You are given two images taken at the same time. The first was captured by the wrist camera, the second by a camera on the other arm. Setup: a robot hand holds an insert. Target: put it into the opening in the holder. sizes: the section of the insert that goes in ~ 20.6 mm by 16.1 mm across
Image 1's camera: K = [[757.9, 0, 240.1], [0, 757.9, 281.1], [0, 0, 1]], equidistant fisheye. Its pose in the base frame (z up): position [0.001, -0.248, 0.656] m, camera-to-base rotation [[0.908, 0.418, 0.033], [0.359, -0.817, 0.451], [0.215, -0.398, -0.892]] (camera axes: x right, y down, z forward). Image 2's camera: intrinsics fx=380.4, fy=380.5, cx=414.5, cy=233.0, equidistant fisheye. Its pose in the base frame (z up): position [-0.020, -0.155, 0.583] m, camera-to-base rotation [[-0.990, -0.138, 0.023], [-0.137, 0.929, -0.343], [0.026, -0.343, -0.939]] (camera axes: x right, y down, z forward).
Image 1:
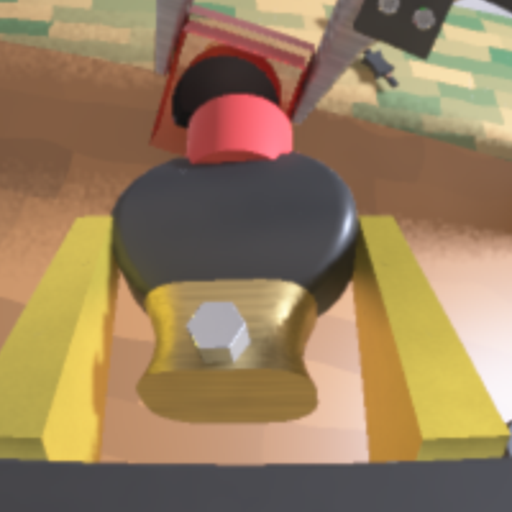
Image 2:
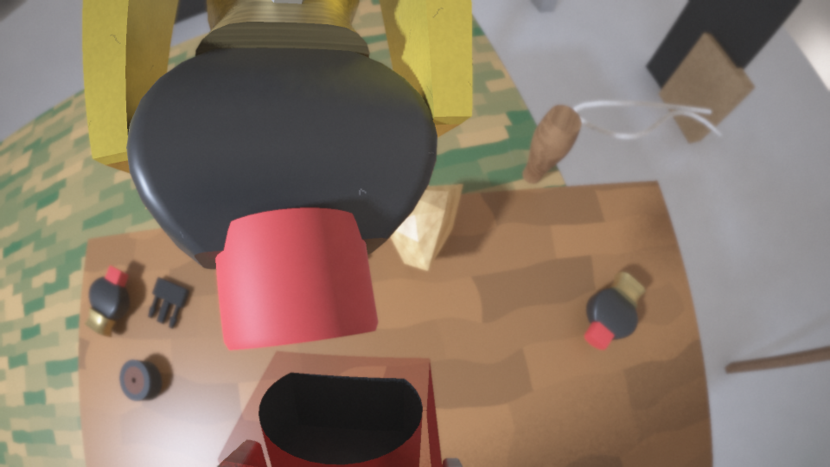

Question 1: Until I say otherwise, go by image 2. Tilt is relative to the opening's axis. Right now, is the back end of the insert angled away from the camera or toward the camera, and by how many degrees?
Away from the camera, 28 degrees
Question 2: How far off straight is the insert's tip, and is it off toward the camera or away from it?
28°, toward the camera
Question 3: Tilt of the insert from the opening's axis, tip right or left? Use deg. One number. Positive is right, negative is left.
4
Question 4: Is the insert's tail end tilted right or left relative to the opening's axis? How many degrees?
4° left
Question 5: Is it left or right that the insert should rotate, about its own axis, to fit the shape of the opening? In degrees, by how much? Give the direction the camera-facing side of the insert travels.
23° left
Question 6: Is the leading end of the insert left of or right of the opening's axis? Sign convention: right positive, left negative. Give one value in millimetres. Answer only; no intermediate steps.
-4
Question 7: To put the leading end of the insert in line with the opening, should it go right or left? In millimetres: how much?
4 mm right
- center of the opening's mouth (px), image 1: [224, 108]
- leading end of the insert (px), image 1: [240, 129]
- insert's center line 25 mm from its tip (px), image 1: [235, 230]
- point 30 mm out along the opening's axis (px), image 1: [206, 156]
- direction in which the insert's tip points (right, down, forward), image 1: [0.03, -0.85, 0.52]
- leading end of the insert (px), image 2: [302, 341]
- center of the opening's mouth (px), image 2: [340, 404]
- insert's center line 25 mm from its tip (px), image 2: [283, 164]
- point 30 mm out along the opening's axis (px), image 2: [330, 190]
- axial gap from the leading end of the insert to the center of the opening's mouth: 10 mm
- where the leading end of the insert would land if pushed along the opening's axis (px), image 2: [310, 403]
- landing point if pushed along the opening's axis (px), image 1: [244, 113]
